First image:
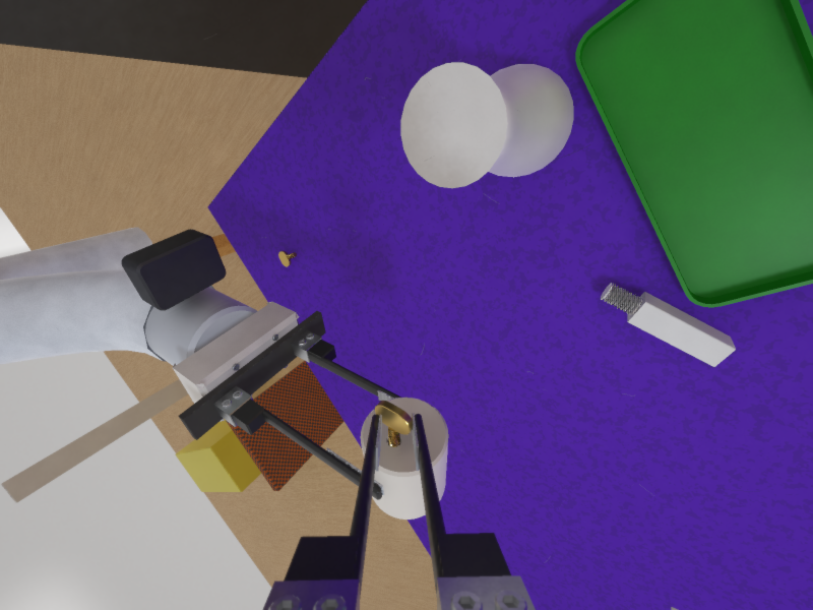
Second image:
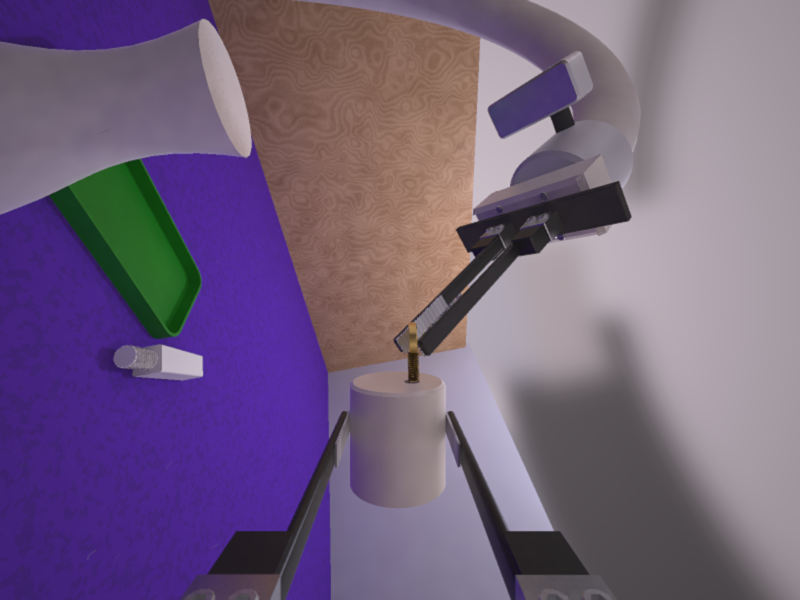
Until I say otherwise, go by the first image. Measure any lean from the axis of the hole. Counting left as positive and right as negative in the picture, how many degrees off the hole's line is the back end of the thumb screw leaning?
-2°
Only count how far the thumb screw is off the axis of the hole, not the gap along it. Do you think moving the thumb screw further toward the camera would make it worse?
Yes
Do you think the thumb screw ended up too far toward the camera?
Yes
